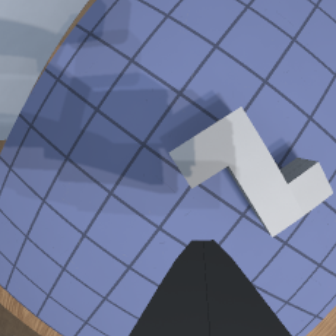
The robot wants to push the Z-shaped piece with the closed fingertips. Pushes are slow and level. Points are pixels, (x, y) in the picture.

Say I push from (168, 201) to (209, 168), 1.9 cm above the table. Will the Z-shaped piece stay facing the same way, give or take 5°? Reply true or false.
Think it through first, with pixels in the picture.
In the picture, it goes mostly right.
The center of mass is at (252, 171).
The push's line passes above the center of mass.
Pushing right, above the center of mass, turns it clockwise.
Answer: false
